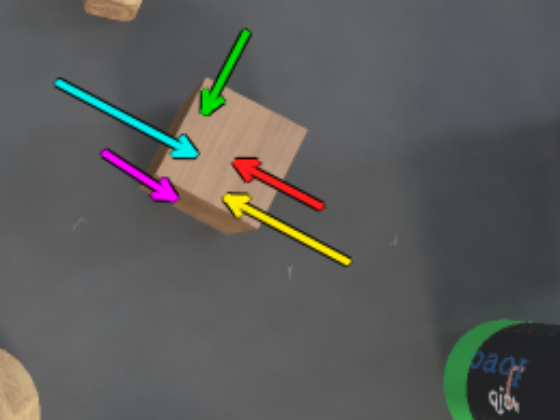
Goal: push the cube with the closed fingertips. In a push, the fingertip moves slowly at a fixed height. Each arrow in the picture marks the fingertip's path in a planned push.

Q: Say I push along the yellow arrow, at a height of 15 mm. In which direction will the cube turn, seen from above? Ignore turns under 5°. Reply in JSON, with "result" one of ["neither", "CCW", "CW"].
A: {"result": "CW"}
